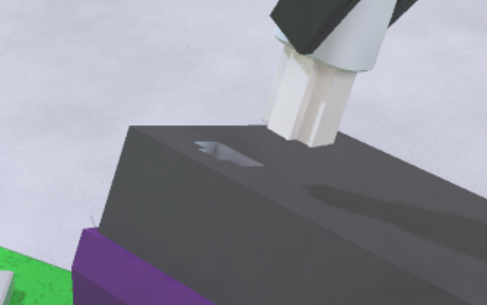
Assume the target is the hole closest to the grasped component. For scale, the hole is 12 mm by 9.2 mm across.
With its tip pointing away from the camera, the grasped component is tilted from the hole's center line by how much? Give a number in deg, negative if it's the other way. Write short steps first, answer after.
Tip at (296, 132)
10 mm back along its center line: (314, 79)
If it were straight, that would be at (314, 78)
The difference has a component of 1.1 px toward the camera
At about 0.88 px/mm, that's 1.1 / 0.88 = 1.2 mm
Its rear end leans asin(1.2 / 10) = 7° that way, so its tip points away from the camera
Answer: 7

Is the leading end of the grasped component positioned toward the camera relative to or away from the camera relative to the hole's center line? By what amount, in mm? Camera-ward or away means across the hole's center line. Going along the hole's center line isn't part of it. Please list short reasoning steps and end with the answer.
Tip at (296, 132), hole at (228, 153)
Gap along the axis ≈ 9.8 mm
Pushed straight in, it lands at (279, 184)
Its miss has a component of 13.7 px toward the camera
Scale that way ≈ 1.42 px/mm
Offset = 13.7 / 1.42 = 9.6 mm
Answer: 9.6 mm toward
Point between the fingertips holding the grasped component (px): (318, 34)
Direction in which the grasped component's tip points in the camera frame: [-0.31, 0.92, 0.25]
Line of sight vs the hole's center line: 76°
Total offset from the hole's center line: 14.3 mm
